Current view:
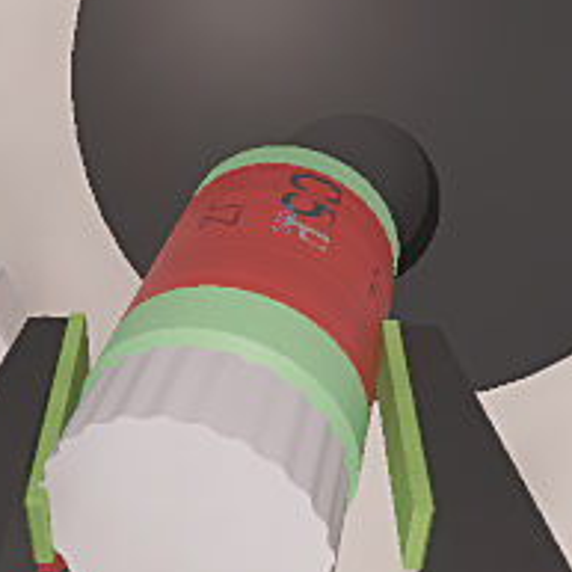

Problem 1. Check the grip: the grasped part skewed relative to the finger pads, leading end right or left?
right
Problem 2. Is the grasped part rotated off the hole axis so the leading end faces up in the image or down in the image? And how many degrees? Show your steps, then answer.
Leading end at [292, 235]
50 mm back along its center line: [216, 441]
If it were straight, that would be at [315, 346]
The difference has a component of 107.7 px down in the image
At about 7.56 px/mm, that's 107.7 / 7.56 = 14.2 mm
Its rear end leans asin(14.2 / 50) = 16° that way, so its leading end points up in the image
=> up, 16°
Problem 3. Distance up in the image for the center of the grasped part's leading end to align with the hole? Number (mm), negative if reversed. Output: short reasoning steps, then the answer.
Leading end at [292, 235], hole at [349, 204]
Gap along the axis ≈ 51.0 mm
Pushed straight in, it lands at [280, 175]
Its miss has a component of 28.3 px up in the image
Scale that way ≈ 4.23 px/mm
Offset = 28.3 / 4.23 = 6.7 mm
=> -6.7
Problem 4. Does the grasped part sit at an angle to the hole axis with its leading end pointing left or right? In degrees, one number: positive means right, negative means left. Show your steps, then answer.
Leading end at [292, 235]
50 mm back along its center line: [216, 441]
If it were straight, that would be at [315, 346]
The difference has a component of 97.4 px left
At about 7.99 px/mm, that's 97.4 / 7.99 = 12.2 mm
Its rear end leans asin(12.2 / 50) = 14° that way, so its leading end points right
=> 14
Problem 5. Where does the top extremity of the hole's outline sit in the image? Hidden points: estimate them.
[351, 113]
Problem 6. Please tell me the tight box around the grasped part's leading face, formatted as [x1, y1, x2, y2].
[202, 151, 386, 313]
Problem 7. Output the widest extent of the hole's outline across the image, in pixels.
183 px
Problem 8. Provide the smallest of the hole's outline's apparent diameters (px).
176 px
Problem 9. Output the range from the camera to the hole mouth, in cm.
21.6 cm
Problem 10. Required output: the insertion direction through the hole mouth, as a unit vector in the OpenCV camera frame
[0.00, -0.14, 0.99]
